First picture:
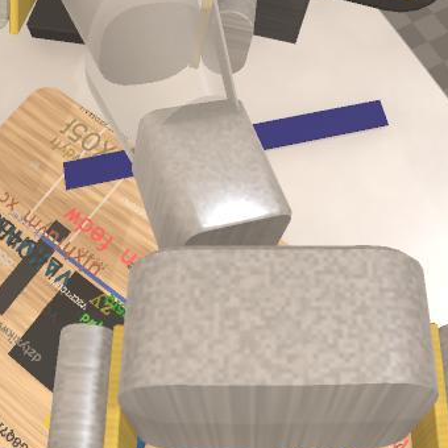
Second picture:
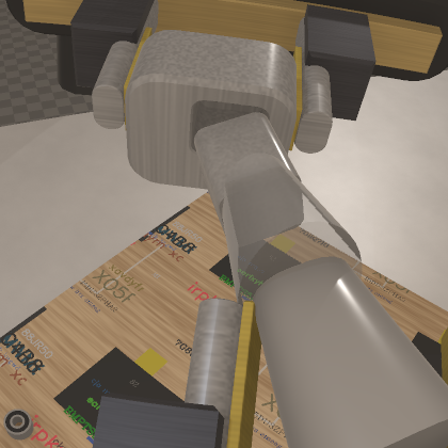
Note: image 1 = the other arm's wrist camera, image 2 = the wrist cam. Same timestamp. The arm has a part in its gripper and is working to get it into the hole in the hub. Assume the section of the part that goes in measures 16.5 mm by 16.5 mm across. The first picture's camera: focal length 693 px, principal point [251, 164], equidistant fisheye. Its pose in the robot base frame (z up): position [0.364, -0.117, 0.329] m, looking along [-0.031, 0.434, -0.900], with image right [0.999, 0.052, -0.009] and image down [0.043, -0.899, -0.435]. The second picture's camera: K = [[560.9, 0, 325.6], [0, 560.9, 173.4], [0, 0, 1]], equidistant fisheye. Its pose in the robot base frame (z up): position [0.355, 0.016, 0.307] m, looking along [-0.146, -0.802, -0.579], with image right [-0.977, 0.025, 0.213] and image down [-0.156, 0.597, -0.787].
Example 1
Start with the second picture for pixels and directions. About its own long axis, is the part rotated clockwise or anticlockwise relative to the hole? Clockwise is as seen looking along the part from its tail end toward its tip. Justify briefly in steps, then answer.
Across its tip, its midline runs from [199, 157] to [266, 136]
Matched to the hole, that would run from [199, 151] to [266, 142]
So it's rolled about 13° anticlockwise
So: anticlockwise

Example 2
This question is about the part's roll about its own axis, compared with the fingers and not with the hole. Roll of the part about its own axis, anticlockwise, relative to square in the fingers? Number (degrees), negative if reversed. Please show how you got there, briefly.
Across its tip, its midline runs from [199, 157] to [266, 136]
Square in the fingers, that would run from [199, 156] to [267, 136]
So it's rolled about 2° anticlockwise
So: 2

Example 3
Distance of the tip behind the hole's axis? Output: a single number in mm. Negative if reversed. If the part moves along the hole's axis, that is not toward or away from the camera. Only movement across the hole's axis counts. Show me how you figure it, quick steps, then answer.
The second picture: tip at [233, 146], hole at [227, 132]
The first picture: tip at [230, 251], hole at [241, 289]
Let g be the gap along the axis, d the offset away from the second picture's camera, and s the offset to the right in the second picture
s ≈ 1.6 mm
In the second picture it looks 2.9 mm out along the axis: 0.69 g + 0.72 d - 0.01 s = 2.9
In the first picture it looks 5.4 mm out along the axis: 0.9 g - 0.44 d = 5.4
Solving: g = 5.4 mm, d = -1.2 mm
So: -1.2

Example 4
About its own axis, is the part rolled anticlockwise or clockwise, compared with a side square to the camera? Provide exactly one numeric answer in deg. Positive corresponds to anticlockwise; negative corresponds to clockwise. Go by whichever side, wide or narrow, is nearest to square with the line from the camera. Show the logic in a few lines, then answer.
Across its tip, its midline runs from [199, 157] to [266, 136]
Square to the camera, that would run from [201, 161] to [265, 131]
So it's rolled about 10° clockwise
So: -10

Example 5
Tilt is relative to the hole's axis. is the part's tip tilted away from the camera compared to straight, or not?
yes

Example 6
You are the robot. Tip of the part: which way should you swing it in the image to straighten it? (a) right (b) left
a

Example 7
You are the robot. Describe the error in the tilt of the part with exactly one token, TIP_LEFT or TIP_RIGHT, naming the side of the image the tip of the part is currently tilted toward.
TIP_LEFT

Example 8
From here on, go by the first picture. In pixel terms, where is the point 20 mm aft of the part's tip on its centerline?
[186, 139]

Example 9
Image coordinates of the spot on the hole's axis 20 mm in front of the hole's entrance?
[242, 172]

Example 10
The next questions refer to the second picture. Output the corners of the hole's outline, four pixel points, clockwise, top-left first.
[193, 100], [269, 109], [259, 161], [190, 153]

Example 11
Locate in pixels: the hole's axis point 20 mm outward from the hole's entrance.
[219, 200]

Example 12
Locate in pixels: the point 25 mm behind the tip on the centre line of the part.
[271, 230]

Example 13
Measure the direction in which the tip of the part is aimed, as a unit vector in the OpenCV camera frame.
[-0.40, -0.67, 0.63]

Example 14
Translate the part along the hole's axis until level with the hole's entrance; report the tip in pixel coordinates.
[235, 129]

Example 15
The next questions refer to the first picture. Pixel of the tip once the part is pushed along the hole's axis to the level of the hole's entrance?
[230, 285]

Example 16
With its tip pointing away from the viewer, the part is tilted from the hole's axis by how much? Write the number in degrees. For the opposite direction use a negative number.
5
